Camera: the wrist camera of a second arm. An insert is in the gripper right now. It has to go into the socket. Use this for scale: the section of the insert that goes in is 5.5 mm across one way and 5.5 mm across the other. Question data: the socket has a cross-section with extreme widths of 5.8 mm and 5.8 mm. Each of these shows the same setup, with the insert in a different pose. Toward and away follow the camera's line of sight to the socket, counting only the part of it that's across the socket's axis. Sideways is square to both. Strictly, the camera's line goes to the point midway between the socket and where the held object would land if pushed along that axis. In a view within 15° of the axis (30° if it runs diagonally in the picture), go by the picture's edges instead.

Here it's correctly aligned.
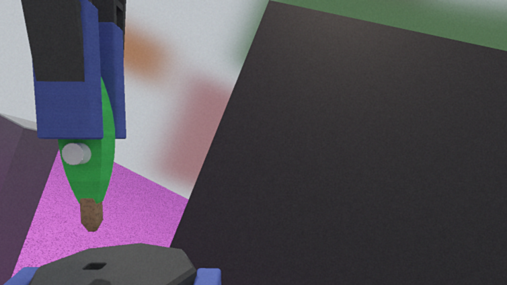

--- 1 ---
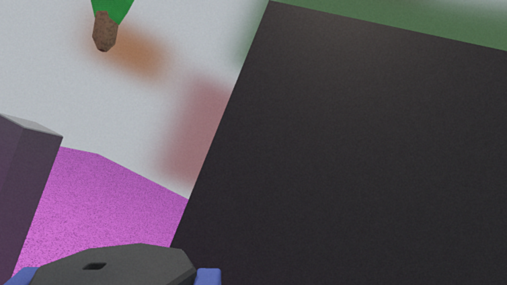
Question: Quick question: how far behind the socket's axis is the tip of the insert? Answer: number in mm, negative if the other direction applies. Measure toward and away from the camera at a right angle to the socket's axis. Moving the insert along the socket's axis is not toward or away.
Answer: +3.0
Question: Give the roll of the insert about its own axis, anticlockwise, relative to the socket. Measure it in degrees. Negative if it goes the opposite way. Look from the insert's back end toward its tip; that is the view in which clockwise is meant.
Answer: -17
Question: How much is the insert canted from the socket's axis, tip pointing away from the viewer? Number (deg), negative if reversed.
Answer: -4
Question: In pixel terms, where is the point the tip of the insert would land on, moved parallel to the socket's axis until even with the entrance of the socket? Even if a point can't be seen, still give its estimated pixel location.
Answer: (111, 260)
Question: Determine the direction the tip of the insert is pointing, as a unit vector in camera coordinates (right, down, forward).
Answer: [-0.16, 0.99, -0.01]

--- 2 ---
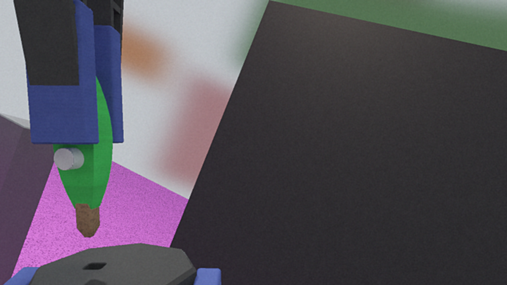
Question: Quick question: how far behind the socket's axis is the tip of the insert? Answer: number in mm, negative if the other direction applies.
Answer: -1.3
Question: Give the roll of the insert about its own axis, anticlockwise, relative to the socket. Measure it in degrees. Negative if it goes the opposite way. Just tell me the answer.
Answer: -8
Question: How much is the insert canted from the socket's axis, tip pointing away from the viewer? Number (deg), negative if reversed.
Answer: 0
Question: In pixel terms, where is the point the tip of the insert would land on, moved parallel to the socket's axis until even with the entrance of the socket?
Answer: (90, 268)
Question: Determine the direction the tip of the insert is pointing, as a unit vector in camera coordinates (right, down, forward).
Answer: [-0.01, 0.99, 0.13]

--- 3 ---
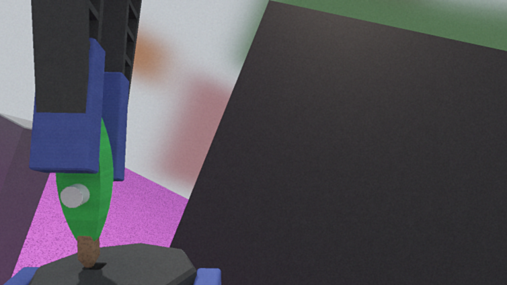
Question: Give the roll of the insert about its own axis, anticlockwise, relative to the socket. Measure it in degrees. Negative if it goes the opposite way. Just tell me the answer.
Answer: +2
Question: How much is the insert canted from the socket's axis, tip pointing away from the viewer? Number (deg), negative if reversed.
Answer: +4
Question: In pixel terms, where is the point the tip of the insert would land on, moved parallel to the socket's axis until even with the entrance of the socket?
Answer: (89, 266)
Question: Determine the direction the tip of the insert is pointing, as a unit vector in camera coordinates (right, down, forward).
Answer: [-0.05, 0.98, 0.18]

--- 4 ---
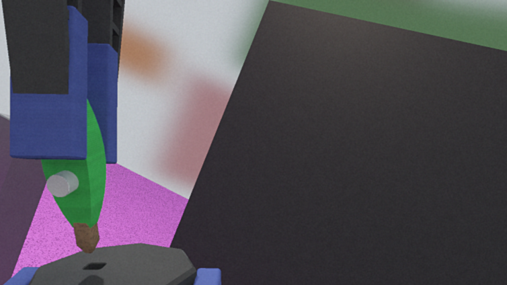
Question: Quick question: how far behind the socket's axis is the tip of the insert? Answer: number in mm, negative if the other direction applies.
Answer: -2.3
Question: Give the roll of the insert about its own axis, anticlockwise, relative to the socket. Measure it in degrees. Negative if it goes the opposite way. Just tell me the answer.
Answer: -3
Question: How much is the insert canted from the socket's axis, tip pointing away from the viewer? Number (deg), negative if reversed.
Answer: +10
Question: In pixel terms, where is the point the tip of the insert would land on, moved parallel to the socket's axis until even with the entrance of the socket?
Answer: (90, 269)
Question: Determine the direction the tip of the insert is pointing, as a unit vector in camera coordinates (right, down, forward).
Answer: [-0.01, 0.95, 0.32]

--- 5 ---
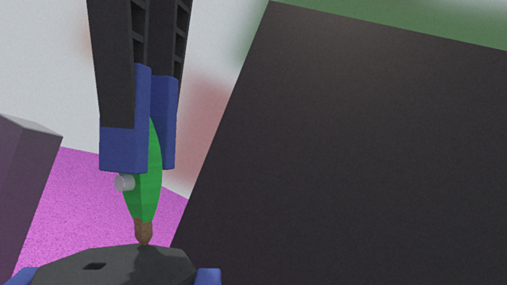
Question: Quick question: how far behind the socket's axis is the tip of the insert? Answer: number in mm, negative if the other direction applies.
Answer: +16.8
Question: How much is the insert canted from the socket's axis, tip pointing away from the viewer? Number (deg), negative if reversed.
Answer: -2
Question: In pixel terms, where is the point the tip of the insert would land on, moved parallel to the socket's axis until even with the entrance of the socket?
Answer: (144, 245)
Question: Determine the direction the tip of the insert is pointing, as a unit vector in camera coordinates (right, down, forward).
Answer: [0.02, 0.99, 0.10]

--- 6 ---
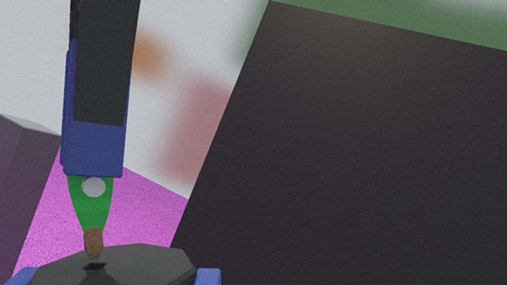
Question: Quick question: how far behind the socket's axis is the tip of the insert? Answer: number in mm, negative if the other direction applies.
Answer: +1.9
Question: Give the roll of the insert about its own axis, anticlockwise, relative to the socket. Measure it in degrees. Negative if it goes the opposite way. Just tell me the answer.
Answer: +32
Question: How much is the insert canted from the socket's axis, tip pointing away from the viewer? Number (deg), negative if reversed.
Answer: 0
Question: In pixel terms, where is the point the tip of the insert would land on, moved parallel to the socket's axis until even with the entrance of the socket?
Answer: (94, 264)
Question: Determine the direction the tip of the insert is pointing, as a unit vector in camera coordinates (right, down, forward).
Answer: [-0.01, 0.99, 0.13]
